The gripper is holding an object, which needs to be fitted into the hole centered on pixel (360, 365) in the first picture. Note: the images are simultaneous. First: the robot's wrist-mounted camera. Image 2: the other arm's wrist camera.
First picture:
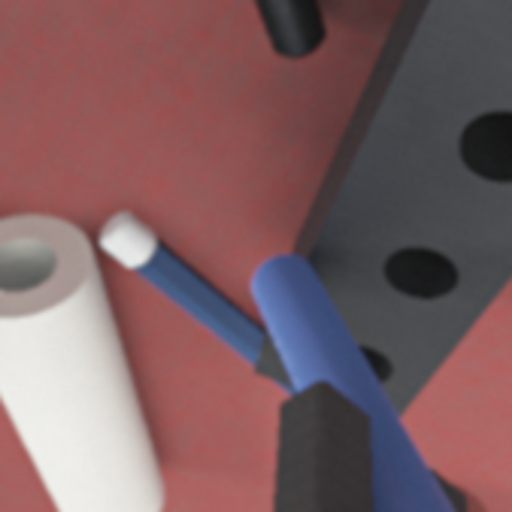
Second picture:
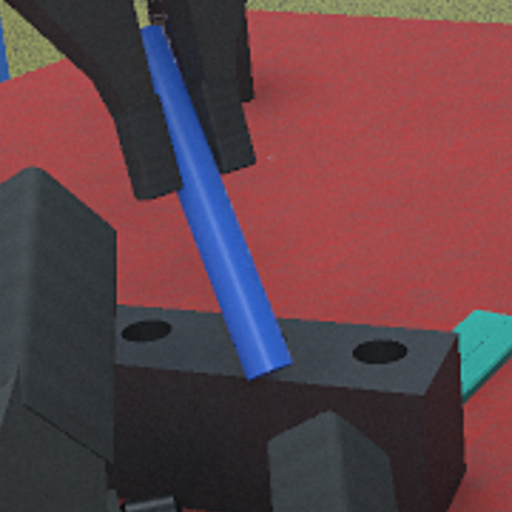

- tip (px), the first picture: (283, 282)
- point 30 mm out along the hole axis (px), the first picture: (329, 502)
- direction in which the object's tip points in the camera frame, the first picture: [-0.34, -0.54, 0.77]
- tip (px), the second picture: (270, 371)
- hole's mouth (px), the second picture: (379, 351)
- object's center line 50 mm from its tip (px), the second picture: (192, 168)
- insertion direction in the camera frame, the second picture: [0.10, 0.94, 0.33]
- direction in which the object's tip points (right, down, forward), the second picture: [0.35, 0.91, -0.20]
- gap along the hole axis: 3.2 mm
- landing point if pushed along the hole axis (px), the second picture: (271, 384)
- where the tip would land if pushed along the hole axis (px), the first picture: (287, 269)
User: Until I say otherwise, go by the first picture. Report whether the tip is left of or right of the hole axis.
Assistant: left
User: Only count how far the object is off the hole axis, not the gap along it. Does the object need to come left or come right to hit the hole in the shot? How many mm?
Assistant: Right, 17.3 mm
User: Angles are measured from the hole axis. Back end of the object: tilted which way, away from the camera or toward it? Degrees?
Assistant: Toward the camera, 25°
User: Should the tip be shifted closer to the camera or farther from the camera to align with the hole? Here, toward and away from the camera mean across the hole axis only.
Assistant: farther
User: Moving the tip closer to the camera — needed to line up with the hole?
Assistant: no
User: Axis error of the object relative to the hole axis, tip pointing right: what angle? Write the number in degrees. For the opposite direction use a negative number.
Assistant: -24
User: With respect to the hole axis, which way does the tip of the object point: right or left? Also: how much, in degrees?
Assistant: left, 24 degrees
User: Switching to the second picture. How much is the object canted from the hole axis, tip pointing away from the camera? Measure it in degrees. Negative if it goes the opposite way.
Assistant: -30
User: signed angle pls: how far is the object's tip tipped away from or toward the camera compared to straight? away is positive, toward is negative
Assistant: -30°
